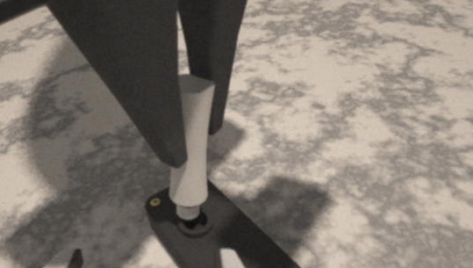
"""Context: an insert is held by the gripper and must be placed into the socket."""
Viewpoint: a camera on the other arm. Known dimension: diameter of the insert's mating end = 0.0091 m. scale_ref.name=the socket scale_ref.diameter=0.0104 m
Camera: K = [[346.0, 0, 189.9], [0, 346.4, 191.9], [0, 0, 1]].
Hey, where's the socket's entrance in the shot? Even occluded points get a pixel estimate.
(195, 219)

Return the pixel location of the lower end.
(188, 212)

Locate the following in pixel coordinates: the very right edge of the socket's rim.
(207, 217)

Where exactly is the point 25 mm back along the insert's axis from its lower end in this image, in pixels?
(188, 161)

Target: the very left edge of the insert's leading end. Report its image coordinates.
(177, 212)

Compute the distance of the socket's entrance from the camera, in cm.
14.2 cm

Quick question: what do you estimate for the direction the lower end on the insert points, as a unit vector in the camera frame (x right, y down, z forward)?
[-0.02, 0.76, 0.65]

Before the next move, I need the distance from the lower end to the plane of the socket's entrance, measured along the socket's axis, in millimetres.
3.2

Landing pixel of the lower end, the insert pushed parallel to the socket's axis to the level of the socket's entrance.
(188, 216)

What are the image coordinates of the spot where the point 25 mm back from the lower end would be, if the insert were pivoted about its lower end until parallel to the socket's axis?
(180, 166)

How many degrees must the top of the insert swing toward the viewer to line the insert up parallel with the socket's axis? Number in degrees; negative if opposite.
6

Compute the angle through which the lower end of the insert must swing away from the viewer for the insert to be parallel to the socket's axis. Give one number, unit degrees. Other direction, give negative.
6

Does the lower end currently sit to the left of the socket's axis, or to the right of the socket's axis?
left

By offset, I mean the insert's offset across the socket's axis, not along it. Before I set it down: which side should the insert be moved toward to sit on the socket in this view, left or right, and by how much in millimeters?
Right, 2.4 millimeters

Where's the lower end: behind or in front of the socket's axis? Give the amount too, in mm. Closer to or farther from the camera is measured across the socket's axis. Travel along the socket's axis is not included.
2.1 mm behind

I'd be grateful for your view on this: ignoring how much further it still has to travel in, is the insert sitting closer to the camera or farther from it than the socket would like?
farther

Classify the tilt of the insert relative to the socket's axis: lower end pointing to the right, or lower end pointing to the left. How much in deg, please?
8° left

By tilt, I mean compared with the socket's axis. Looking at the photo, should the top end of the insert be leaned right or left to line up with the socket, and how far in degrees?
Left, 8°
